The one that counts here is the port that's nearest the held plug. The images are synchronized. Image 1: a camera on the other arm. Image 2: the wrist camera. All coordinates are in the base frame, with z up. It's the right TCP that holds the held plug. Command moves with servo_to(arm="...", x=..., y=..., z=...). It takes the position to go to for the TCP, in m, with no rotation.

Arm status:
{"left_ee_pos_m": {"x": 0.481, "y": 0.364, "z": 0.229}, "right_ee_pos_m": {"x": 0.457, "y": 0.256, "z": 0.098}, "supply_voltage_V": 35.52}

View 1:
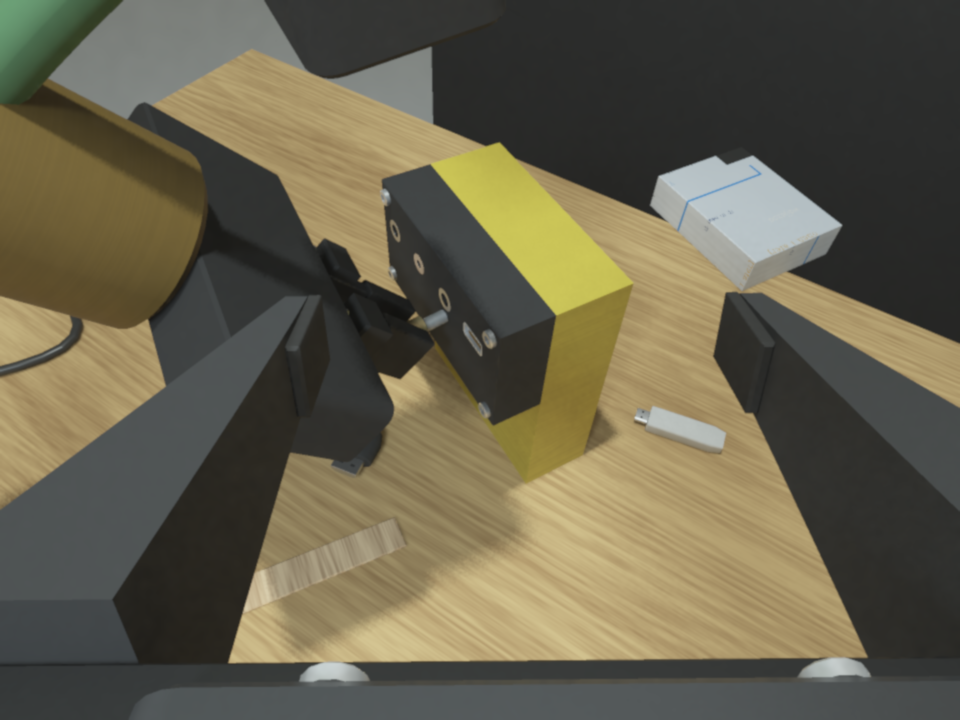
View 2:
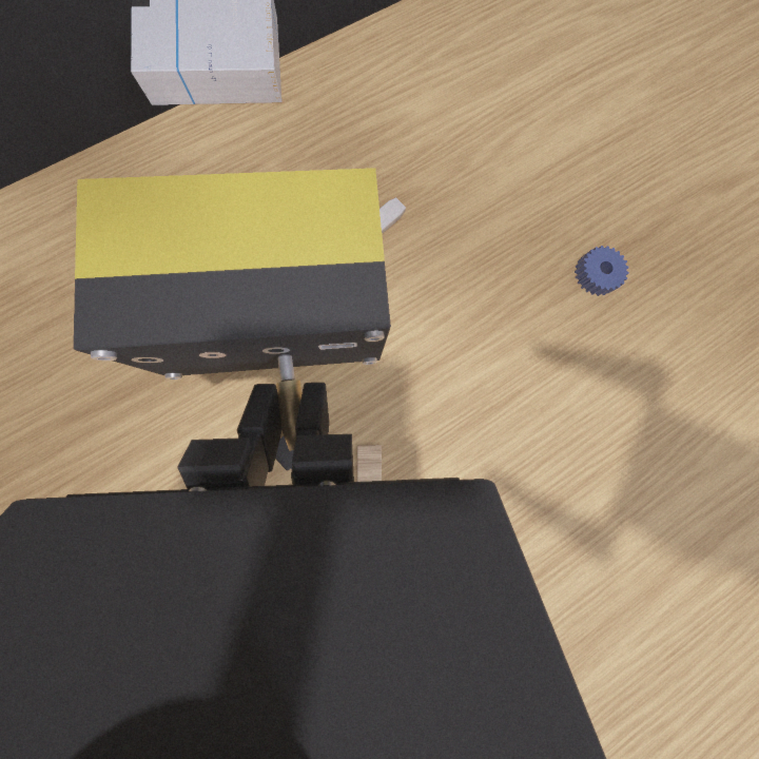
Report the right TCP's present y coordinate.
0.256
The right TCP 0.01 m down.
servo_to(arm="right", x=0.457, y=0.256, z=0.088)
